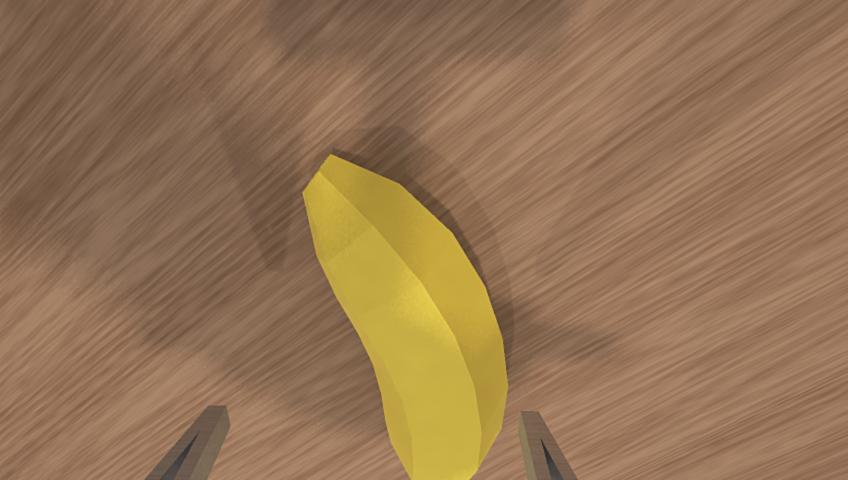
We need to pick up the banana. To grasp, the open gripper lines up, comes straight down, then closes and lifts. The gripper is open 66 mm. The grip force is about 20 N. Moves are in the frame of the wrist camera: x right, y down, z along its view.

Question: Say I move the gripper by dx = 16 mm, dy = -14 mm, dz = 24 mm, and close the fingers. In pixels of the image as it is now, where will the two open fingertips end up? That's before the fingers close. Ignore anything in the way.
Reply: (322, 332) and (561, 336)

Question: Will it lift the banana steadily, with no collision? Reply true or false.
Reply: true
